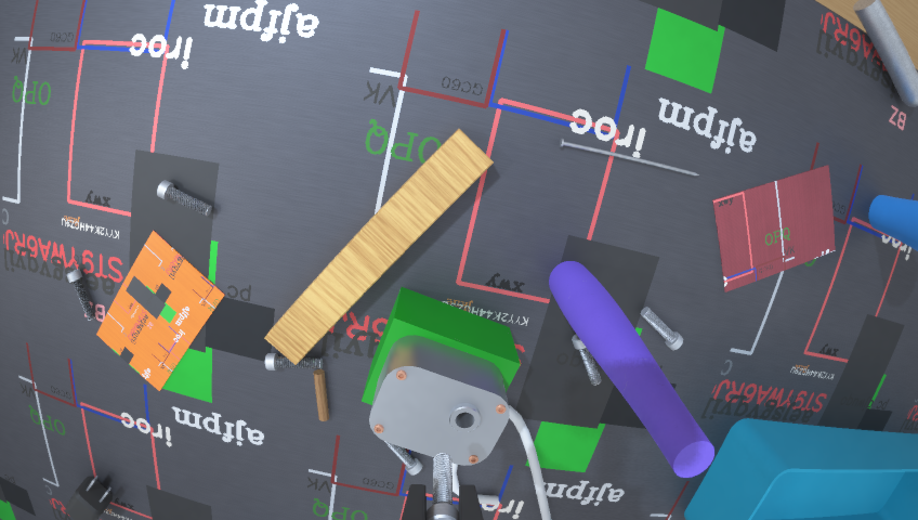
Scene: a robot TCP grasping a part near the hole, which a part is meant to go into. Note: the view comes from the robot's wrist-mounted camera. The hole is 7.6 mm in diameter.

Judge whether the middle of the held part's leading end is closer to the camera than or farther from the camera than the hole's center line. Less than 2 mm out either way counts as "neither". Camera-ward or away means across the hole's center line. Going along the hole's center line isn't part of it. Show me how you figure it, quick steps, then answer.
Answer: Tip at [442, 459], hole at [464, 420]
Gap along the axis ≈ 36.4 mm
Pushed straight in, it lands at [442, 401]
Its miss has a component of 20.1 px closer to the camera
Scale that way ≈ 2.14 px/mm
Offset = 20.1 / 2.14 = 9.4 mm
So: closer
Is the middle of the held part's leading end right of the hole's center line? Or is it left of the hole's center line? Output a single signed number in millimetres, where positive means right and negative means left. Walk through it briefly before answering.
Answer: Tip at [442, 459], hole at [464, 420]
Gap along the axis ≈ 36.4 mm
Pushed straight in, it lands at [442, 401]
Its miss has a component of 21.6 px left
Scale that way ≈ 2.58 px/mm
Offset = 21.6 / 2.58 = 8.4 mm
So: -8.4
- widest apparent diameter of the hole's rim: 19 px
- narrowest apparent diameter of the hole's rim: 16 px
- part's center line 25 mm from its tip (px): [442, 513]
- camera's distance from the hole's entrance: 20.3 cm
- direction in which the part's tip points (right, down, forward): [-0.02, -0.31, 0.95]
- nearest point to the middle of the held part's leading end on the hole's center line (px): [469, 479]
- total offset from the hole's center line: 12.6 mm
